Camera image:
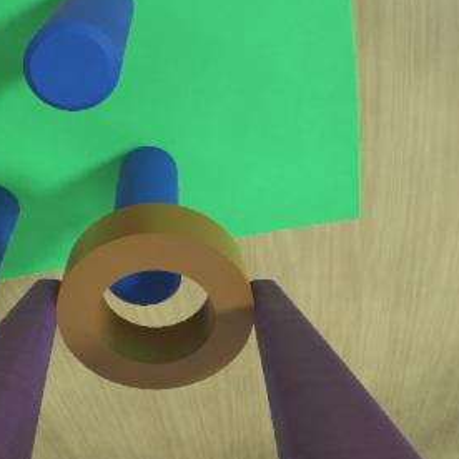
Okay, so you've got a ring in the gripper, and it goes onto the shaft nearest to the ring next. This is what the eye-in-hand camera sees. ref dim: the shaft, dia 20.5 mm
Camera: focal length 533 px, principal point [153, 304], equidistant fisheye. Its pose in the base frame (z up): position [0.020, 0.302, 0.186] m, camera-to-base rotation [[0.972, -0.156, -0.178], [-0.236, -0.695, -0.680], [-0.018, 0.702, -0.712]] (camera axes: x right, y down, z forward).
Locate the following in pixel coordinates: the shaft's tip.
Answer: [143, 283]
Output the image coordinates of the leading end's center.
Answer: [155, 284]
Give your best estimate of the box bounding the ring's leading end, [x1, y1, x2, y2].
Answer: [64, 202, 246, 351]
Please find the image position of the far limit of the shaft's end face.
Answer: [142, 305]
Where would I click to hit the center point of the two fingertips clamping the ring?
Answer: [155, 287]
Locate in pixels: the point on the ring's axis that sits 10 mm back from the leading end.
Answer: [155, 309]
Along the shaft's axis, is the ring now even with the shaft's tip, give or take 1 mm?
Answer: No
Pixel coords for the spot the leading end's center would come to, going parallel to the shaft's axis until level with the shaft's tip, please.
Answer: [155, 263]
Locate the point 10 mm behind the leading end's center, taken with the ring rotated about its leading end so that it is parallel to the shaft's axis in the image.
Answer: [154, 313]
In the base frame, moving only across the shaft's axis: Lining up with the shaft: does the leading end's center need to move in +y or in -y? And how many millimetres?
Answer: 6 mm -y
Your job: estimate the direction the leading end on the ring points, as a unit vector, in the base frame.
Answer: [-0.04, -0.12, -0.99]
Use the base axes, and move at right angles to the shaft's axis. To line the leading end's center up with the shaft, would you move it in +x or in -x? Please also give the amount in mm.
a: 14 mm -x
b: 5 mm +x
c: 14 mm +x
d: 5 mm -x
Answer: d
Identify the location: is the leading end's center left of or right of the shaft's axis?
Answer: Right
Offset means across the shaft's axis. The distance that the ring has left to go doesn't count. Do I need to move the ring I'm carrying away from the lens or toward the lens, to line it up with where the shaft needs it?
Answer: I need to move it away from the lens.
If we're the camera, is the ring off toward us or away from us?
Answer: toward us
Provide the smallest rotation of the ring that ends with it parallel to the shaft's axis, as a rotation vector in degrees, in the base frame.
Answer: [7, -2, 0]
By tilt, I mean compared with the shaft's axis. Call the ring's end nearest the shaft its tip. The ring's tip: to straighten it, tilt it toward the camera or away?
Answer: Toward, by 8°.
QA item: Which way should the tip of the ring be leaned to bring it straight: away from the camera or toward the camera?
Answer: The tip should be leaned 8° toward the camera.
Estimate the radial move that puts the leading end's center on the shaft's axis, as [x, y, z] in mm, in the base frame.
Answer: [-5.0, -6.0, 0.0]
